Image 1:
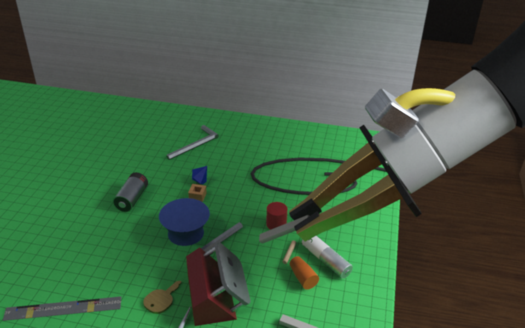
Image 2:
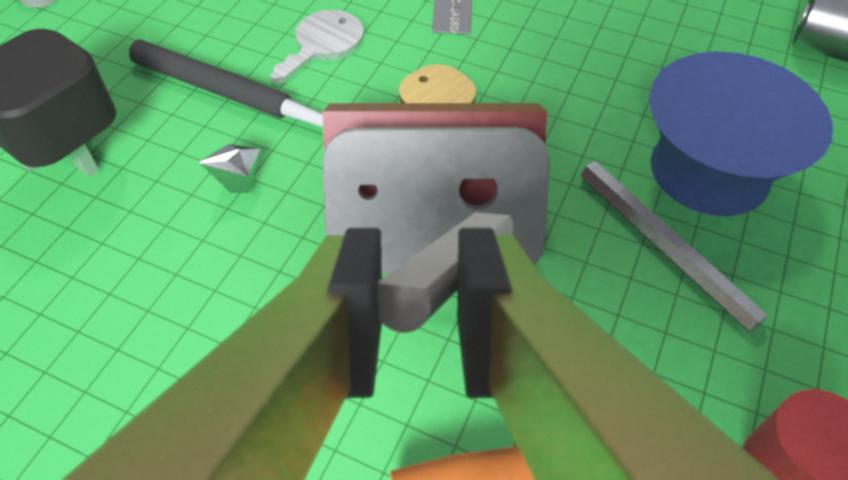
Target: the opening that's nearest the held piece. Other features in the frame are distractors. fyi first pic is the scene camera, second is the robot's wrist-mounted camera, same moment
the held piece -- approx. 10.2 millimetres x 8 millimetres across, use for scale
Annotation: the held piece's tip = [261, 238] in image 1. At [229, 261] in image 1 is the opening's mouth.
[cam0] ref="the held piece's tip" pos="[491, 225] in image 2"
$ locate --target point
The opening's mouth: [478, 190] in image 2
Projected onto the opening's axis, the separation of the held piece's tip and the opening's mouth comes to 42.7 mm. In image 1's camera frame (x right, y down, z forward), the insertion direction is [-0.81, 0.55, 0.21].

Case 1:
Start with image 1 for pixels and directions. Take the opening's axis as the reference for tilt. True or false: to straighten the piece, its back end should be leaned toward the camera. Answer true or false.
false
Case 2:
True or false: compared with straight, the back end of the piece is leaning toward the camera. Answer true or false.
true
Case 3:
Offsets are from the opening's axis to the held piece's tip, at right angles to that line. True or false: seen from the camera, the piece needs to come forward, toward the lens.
False
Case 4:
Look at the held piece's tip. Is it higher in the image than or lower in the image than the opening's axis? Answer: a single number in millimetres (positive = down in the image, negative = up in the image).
-2
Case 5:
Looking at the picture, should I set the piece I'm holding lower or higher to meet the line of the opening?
lower
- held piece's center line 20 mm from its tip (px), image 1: [276, 232]
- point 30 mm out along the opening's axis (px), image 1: [252, 246]
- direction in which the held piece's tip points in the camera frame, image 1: [-0.78, 0.37, 0.50]
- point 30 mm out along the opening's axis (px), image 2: [487, 220]
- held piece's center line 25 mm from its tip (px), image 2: [462, 250]
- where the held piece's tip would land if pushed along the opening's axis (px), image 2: [478, 181]
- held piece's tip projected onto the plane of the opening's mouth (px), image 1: [228, 260]
